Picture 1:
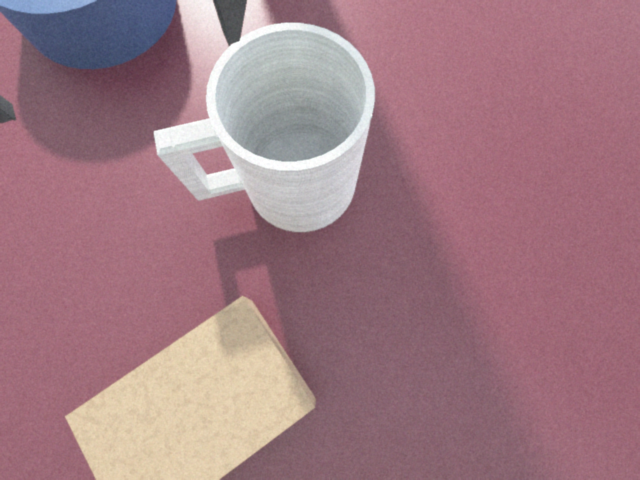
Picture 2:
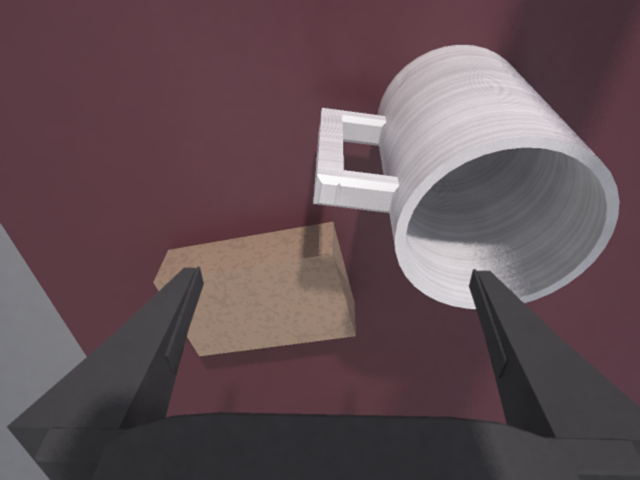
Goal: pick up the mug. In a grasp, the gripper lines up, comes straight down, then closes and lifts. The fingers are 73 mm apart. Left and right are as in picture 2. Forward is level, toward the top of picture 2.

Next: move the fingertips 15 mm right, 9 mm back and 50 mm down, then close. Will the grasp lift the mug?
Yes.

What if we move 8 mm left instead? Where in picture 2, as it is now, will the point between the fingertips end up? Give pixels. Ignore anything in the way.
(306, 275)

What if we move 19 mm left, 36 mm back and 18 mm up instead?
(266, 410)

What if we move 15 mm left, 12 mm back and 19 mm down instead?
(288, 262)

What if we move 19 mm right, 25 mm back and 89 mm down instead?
(376, 185)
